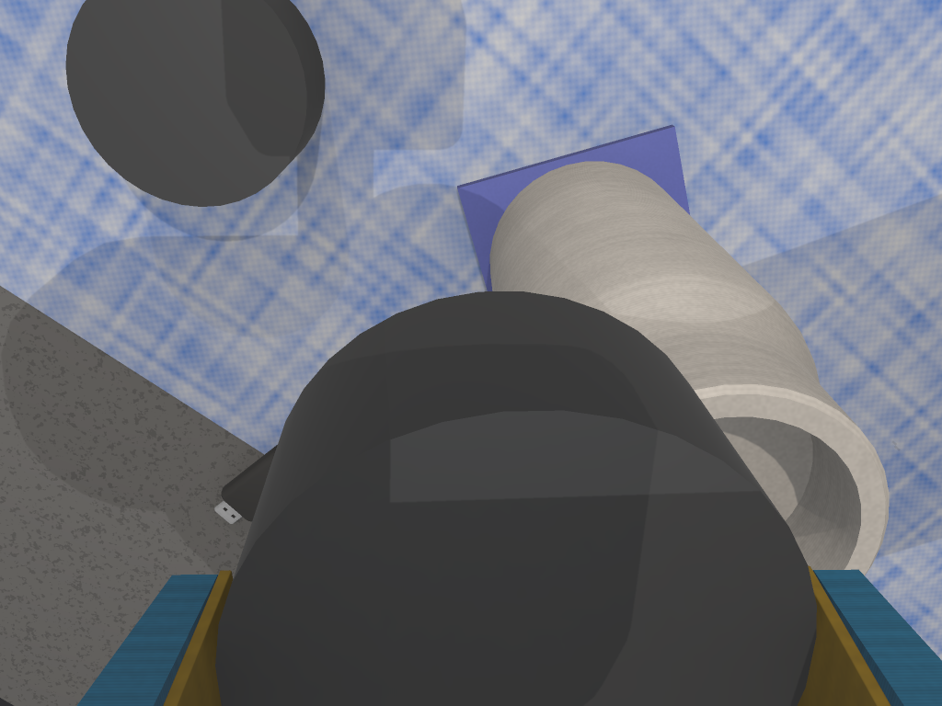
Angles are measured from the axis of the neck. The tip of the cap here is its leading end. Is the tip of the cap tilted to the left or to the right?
The tip is tilted to the left.
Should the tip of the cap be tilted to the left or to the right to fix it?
The tip should be tilted to the right.
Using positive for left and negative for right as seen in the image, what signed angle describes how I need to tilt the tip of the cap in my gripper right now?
-2°
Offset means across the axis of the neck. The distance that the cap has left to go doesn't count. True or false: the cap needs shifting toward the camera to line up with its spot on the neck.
False
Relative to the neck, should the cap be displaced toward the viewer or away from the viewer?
Away from the viewer
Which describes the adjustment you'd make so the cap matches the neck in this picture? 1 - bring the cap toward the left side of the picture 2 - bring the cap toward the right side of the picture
2
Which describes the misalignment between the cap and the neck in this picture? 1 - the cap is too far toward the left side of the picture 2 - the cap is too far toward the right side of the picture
1
